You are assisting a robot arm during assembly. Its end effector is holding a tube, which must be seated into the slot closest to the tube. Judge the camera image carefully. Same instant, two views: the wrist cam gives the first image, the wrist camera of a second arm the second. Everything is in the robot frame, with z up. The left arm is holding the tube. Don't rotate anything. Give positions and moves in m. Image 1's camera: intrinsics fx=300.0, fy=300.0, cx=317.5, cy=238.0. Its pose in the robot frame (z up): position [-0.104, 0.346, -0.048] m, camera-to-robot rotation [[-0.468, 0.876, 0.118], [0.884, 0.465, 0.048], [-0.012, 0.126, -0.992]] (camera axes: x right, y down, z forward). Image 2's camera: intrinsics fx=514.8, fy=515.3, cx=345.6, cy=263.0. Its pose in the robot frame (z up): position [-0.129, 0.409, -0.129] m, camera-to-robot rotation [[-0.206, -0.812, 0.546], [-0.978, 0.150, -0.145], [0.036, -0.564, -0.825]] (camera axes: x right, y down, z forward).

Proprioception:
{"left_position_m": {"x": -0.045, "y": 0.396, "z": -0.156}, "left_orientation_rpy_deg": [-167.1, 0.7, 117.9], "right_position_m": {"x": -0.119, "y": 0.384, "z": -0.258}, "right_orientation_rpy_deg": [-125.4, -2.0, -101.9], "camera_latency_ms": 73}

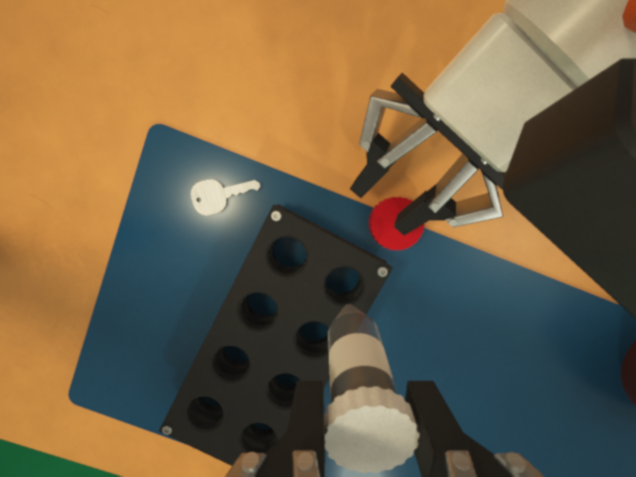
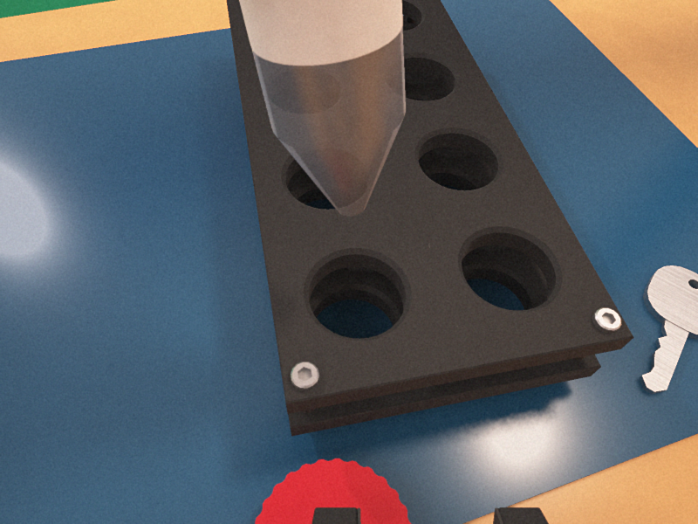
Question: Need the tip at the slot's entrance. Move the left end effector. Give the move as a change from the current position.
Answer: {"x": -0.004, "y": -0.002, "z": -0.031}
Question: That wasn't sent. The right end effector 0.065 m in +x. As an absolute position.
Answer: {"x": -0.054, "y": 0.384, "z": -0.258}
